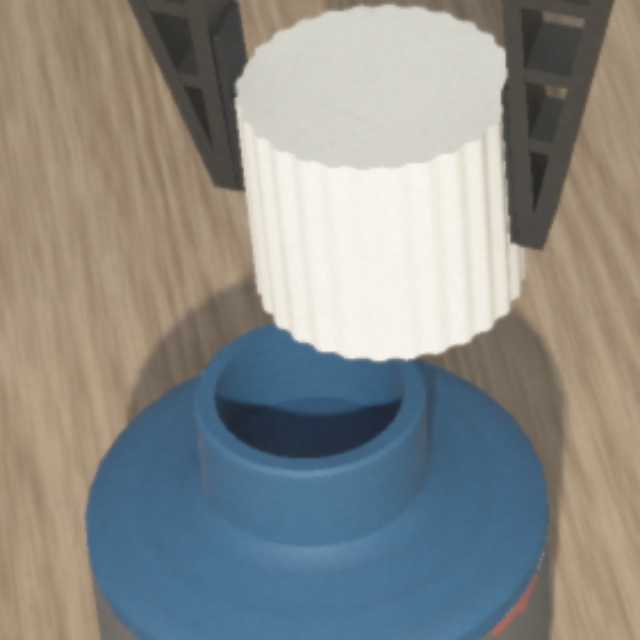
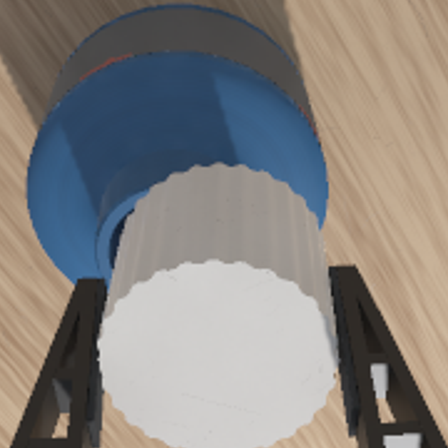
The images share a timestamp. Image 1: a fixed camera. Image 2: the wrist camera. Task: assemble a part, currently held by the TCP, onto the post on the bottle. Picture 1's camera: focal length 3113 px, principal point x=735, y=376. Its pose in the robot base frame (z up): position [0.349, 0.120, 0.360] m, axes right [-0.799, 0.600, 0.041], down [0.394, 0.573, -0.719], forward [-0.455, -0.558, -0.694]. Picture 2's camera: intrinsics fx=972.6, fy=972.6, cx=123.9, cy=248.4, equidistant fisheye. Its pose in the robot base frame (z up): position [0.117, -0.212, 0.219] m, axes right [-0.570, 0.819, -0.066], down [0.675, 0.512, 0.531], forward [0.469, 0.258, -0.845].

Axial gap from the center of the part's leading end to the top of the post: 16 mm
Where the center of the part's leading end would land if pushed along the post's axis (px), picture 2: x=220, y=210
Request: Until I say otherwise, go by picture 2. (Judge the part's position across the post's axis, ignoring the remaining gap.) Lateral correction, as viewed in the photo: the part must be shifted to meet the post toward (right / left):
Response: Left
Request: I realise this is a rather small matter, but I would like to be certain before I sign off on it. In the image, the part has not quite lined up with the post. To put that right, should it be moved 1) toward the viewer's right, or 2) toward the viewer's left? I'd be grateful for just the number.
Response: 2
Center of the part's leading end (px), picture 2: x=222, y=256
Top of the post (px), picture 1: x=309, y=391
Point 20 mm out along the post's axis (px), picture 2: x=171, y=314
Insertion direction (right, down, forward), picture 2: [0.07, -0.53, 0.84]
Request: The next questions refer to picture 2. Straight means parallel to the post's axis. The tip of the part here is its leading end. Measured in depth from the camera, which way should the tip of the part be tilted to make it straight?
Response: Toward the camera
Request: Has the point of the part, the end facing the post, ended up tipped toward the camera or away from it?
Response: Away from it
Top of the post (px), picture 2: x=174, y=254
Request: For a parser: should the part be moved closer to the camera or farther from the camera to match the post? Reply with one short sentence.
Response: It should be moved farther from the camera.
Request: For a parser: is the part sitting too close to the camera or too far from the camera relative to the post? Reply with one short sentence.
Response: It is too close to the camera.
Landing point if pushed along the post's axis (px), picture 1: x=395, y=358
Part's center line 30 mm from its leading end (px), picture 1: x=377, y=95
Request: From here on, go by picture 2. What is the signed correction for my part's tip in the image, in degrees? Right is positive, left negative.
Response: -2°
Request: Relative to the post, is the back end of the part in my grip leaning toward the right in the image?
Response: No
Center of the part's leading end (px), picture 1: x=391, y=273
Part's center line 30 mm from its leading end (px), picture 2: x=217, y=357
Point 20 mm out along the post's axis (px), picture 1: x=301, y=285
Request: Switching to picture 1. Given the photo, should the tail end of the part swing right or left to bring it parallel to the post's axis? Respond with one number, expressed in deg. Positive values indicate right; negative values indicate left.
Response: 1
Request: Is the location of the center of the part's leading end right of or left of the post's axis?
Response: Right
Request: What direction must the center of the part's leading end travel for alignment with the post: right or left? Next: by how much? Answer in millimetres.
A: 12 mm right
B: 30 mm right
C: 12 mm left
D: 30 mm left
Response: C
